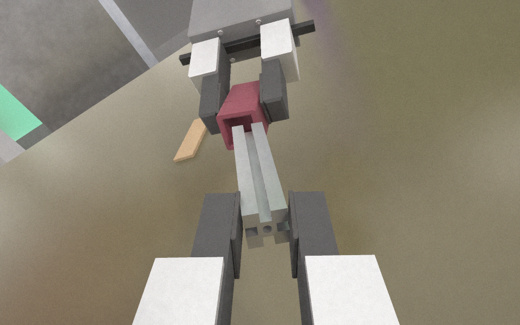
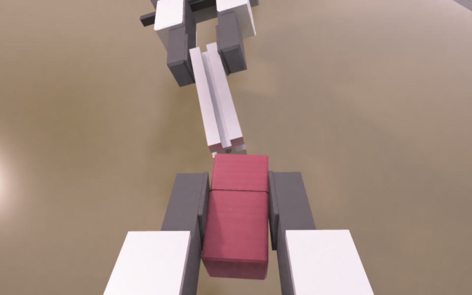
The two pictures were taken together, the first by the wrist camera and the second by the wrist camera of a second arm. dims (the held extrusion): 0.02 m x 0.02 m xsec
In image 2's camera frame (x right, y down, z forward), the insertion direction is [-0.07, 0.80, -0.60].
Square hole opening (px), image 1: (240,131)
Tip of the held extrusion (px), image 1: (249,137)
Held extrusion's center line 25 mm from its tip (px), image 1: (252,156)
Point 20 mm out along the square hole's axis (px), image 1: (234,146)
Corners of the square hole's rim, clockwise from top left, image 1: (222,120), (250,115), (258,141), (230,145)
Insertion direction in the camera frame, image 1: [0.14, -0.58, 0.81]
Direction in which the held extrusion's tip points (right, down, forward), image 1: [-0.12, -0.51, 0.85]
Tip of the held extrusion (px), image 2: (228,151)
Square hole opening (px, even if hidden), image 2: (242,169)
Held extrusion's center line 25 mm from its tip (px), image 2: (221,119)
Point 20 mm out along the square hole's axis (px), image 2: (244,141)
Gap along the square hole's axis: 12.0 mm
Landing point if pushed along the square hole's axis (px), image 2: (226,168)
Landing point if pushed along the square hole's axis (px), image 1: (251,128)

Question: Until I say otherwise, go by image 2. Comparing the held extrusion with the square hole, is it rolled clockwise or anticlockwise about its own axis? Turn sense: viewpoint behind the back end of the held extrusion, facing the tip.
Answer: Clockwise

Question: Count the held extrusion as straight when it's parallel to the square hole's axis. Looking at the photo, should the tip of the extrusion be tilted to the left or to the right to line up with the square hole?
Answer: To the left.

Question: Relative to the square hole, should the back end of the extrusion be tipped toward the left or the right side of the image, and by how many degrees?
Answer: Toward the right side, 15.5 degrees

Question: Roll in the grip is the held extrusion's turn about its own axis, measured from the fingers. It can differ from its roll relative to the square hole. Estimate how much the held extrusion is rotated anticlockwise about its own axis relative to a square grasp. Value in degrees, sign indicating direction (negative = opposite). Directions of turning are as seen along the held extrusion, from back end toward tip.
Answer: 5.5
